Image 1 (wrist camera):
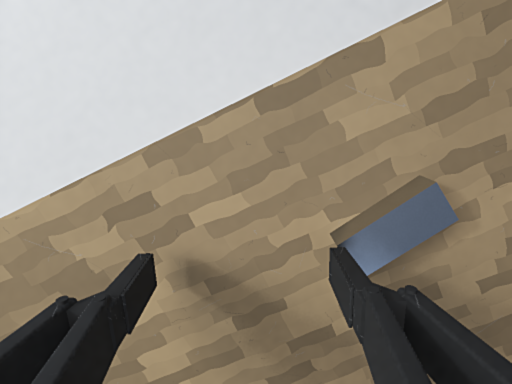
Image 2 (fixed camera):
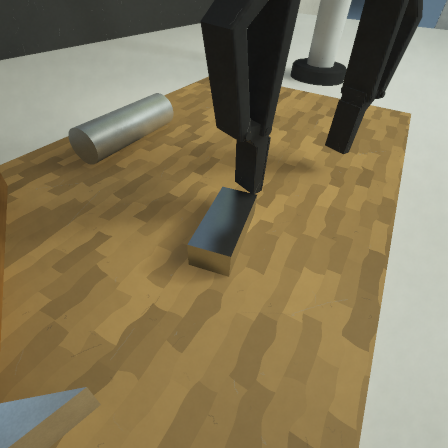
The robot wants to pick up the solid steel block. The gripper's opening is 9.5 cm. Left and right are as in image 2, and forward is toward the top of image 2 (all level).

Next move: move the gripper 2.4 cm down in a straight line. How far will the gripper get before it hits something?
About 0.3 cm
